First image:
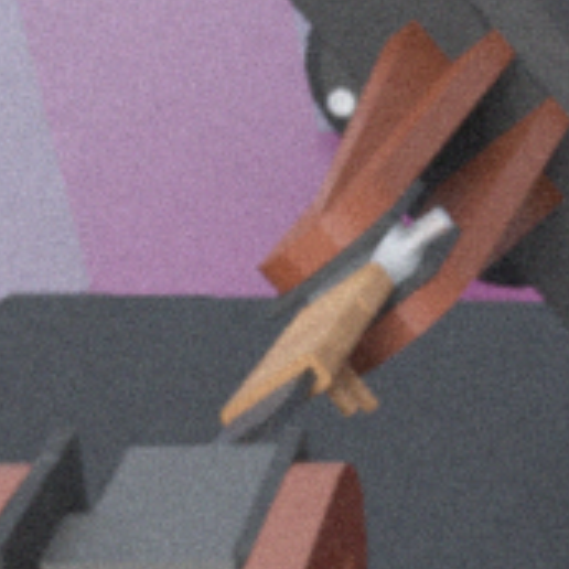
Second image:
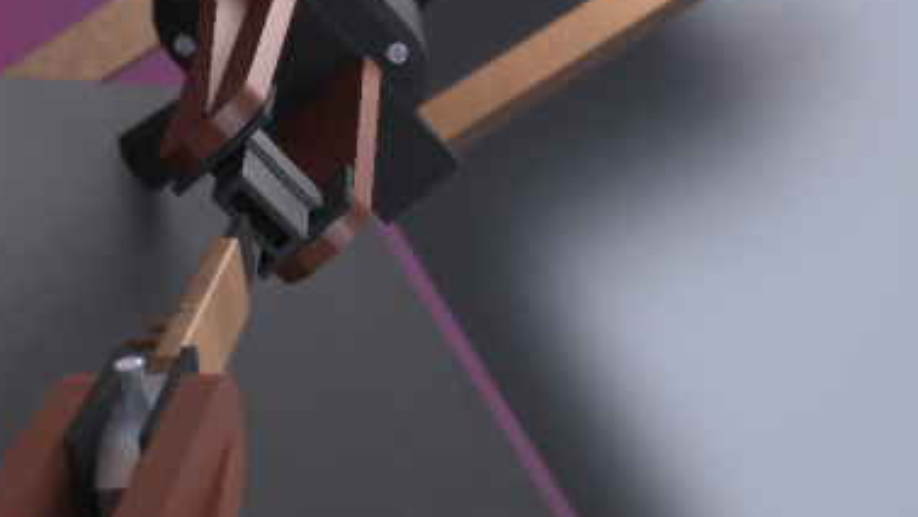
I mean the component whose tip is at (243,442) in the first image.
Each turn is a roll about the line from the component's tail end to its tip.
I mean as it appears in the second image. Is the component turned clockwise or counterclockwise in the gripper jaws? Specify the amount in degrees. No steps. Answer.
Counterclockwise, 3°

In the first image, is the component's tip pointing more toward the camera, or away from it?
Toward

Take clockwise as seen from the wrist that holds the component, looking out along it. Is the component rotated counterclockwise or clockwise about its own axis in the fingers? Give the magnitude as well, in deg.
Counterclockwise, 3°

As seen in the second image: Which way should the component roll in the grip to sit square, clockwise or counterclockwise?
Clockwise
